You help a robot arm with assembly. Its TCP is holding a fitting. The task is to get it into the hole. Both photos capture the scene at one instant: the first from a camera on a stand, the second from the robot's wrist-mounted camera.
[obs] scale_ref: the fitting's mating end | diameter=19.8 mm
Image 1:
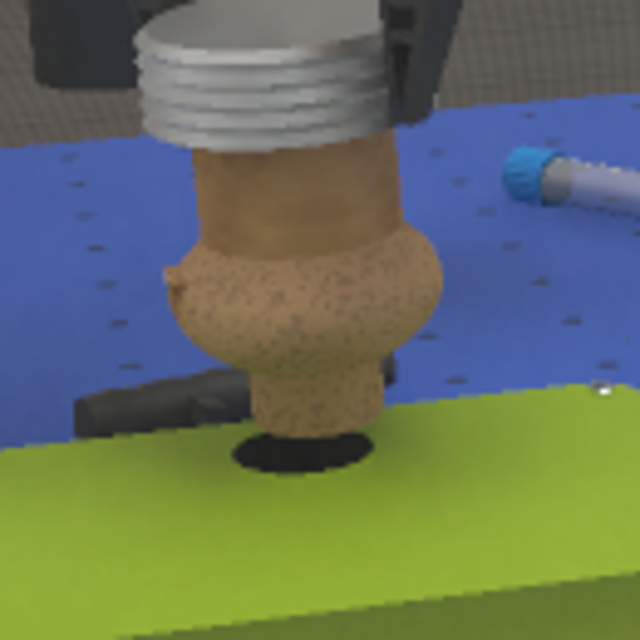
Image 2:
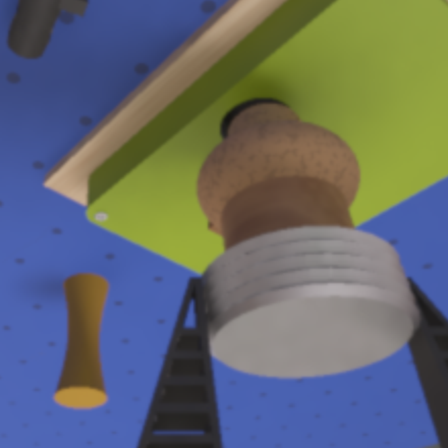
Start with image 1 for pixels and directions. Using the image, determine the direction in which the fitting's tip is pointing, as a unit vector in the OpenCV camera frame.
[0.08, 0.97, 0.21]
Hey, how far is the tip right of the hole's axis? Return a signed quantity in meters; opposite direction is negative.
0.0027
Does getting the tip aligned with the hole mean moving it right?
No
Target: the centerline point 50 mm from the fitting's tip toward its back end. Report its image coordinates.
(289, 89)
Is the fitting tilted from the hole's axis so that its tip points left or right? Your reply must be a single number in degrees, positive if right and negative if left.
2
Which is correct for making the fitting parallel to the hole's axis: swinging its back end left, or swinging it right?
Right
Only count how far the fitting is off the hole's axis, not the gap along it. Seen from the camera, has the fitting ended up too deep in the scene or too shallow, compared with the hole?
Too deep
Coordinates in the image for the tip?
(319, 414)
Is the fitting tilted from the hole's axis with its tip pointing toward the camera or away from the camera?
Away
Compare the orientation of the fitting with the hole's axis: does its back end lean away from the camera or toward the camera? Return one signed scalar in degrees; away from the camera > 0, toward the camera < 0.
-2
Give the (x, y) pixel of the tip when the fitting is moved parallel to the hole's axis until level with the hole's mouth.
(321, 444)
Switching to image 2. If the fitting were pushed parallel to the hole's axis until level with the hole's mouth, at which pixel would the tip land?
(261, 117)
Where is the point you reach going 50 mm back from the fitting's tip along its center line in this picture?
(299, 293)
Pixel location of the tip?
(263, 128)
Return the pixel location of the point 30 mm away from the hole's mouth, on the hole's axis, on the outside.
(276, 208)
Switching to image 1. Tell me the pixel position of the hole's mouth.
(302, 449)
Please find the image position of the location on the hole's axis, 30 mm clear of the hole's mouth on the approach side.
(291, 254)
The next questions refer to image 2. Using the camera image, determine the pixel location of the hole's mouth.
(256, 125)
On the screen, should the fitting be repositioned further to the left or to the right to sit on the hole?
It should be repositioned further to the left.
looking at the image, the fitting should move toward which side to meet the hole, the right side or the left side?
the left side
